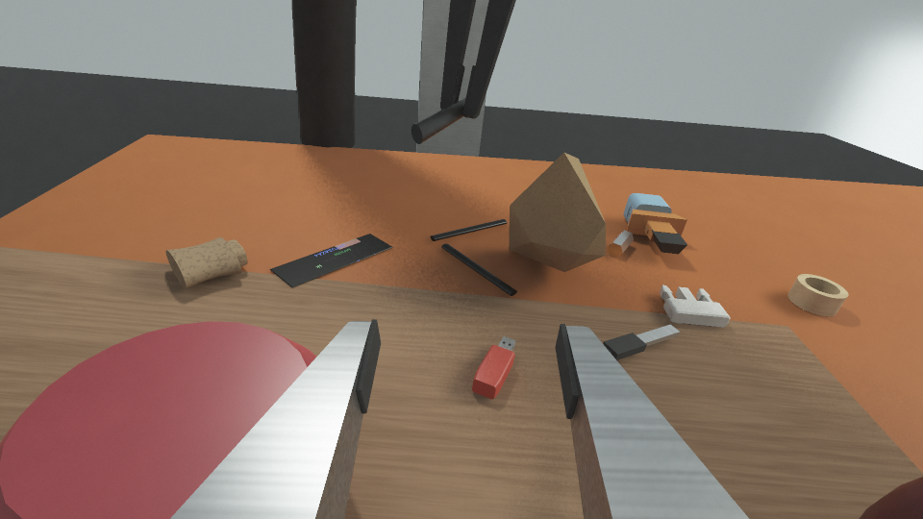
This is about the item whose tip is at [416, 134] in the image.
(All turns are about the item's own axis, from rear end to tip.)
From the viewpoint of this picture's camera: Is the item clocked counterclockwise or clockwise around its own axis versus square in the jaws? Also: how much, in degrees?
20° counterclockwise

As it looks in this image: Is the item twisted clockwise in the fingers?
no

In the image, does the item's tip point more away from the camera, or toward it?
toward
